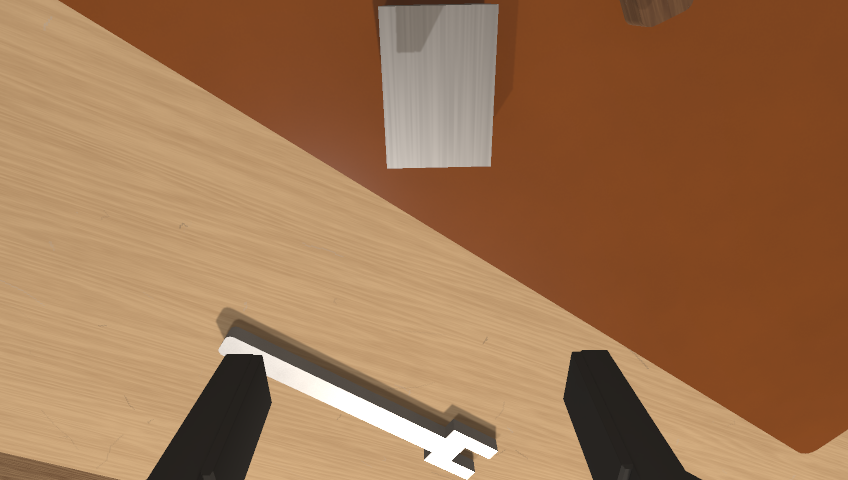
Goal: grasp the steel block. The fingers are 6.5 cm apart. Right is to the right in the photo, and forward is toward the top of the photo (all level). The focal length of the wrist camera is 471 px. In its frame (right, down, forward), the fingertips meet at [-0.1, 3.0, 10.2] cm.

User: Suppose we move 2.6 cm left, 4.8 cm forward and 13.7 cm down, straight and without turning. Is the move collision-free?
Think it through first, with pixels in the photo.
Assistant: Path of the gripper's tip: [418, 376] to [355, 65]
Height above the table: 13.5 cm to -0.2 cm
After 10.7 cm, a finger hits the steel block at [454, 97].
Answer: No.
